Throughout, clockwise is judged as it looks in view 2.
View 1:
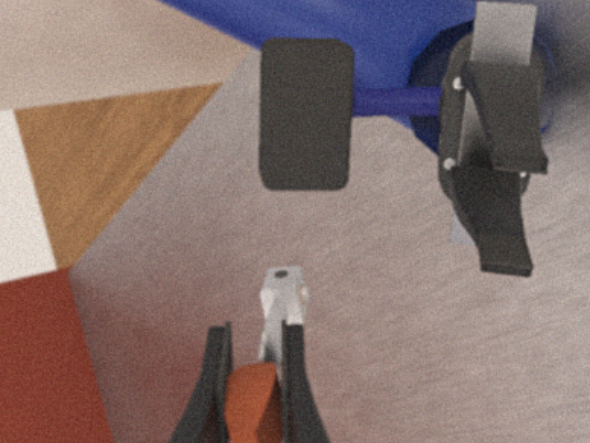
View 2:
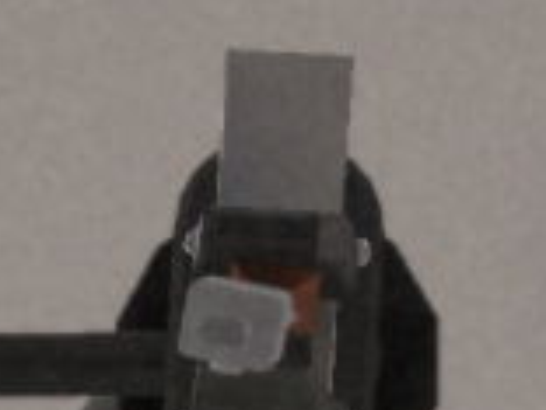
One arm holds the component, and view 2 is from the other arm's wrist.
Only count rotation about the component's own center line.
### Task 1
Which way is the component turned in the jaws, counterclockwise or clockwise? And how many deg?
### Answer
Clockwise, 9°
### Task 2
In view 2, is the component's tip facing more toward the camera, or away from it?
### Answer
Toward
